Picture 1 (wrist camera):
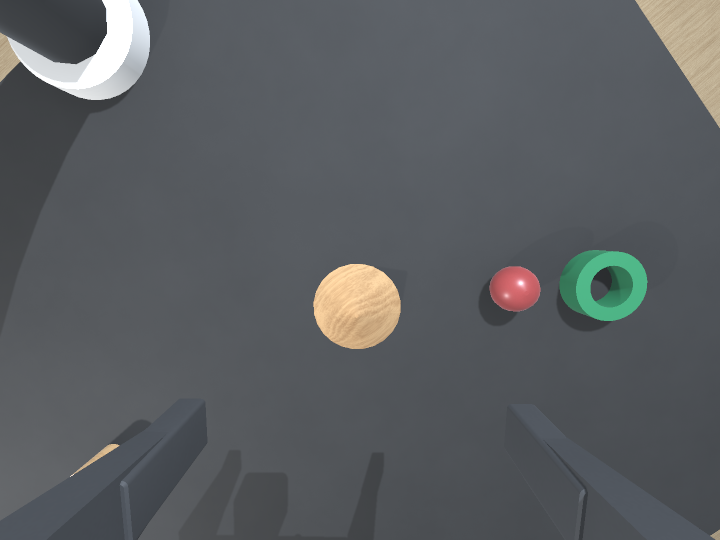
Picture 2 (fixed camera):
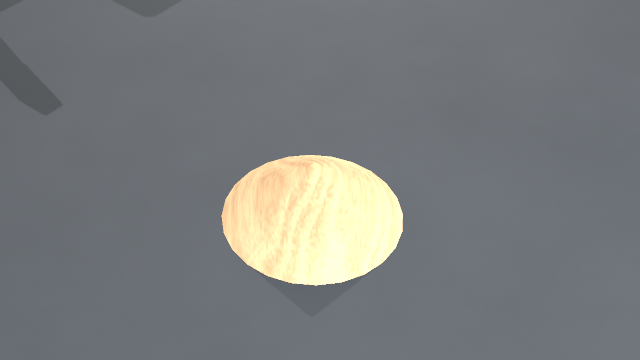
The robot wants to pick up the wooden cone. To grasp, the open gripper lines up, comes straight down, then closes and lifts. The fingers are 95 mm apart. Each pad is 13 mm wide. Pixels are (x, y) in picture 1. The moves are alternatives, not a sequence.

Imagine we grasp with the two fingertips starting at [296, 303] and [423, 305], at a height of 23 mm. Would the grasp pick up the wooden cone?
No.

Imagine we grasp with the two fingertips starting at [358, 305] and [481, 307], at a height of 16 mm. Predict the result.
A finger hits the wooden cone on the way in.
